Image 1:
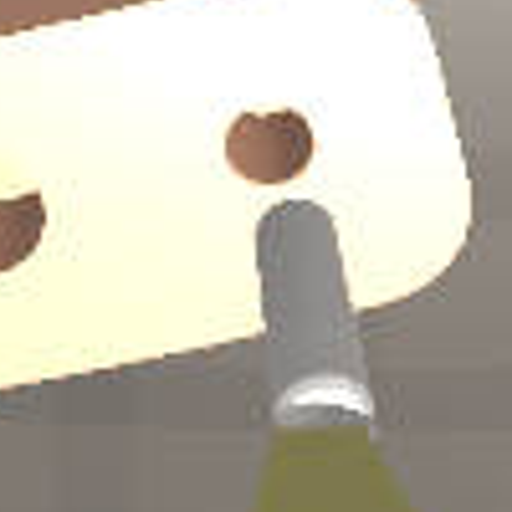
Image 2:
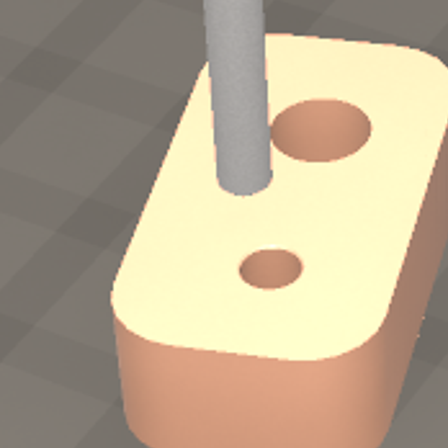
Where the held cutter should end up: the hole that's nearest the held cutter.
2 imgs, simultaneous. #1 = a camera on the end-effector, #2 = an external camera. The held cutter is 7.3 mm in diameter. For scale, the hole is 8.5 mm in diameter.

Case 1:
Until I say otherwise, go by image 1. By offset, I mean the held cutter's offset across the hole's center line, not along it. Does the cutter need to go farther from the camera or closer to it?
Closer to the camera, by 2.2 mm.

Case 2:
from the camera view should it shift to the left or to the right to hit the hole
to the left
